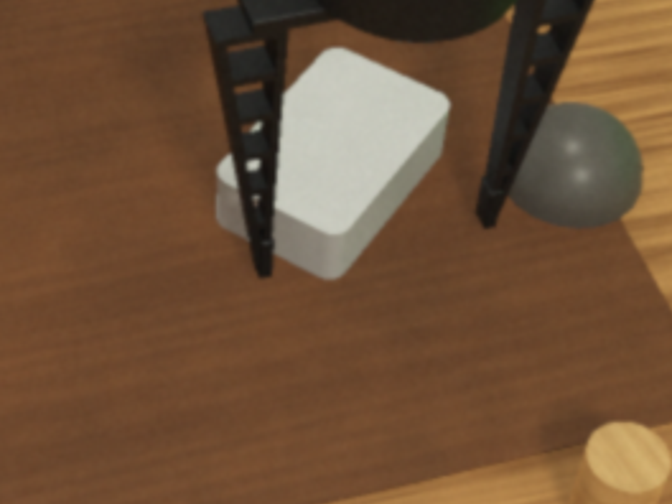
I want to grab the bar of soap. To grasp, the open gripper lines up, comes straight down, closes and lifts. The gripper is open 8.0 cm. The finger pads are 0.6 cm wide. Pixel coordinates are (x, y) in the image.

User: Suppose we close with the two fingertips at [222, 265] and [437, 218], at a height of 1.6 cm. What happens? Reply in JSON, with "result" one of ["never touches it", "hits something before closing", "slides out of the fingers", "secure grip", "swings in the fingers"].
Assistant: {"result": "slides out of the fingers"}
